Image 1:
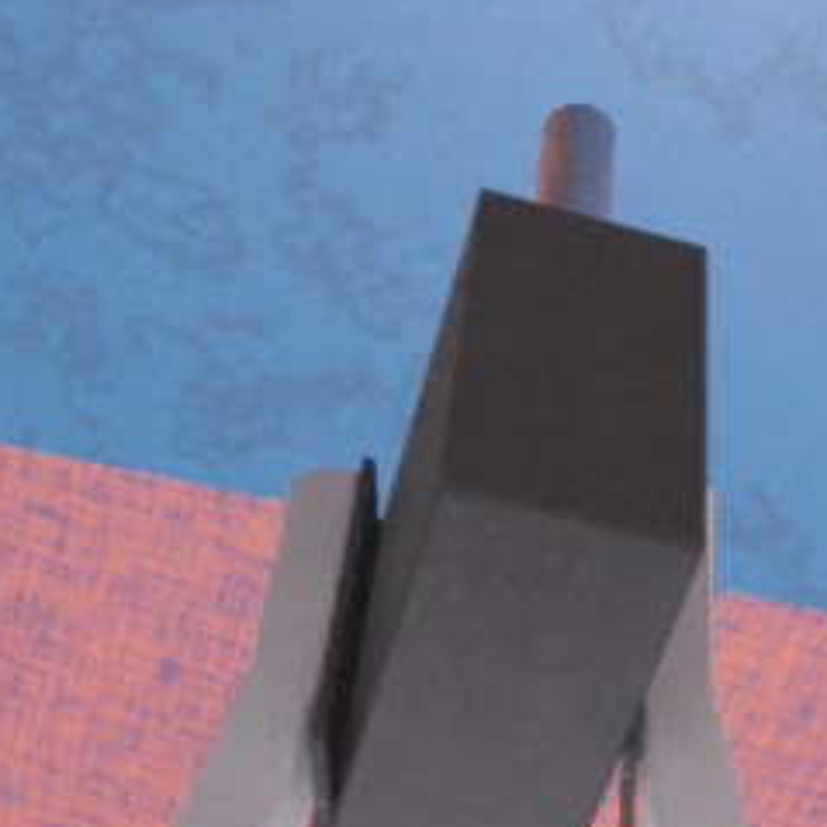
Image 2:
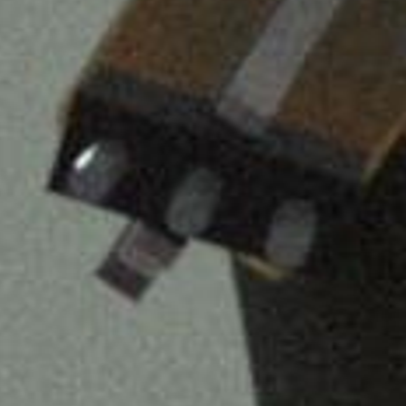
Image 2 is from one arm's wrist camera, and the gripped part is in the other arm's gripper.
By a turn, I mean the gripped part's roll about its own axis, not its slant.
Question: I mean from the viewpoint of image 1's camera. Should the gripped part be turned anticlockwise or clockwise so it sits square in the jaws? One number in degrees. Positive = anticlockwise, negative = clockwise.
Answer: 16
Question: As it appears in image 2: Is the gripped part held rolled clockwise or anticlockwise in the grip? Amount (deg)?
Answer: 16 degrees anticlockwise
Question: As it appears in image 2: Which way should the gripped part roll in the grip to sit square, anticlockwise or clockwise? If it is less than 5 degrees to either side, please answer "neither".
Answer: Clockwise
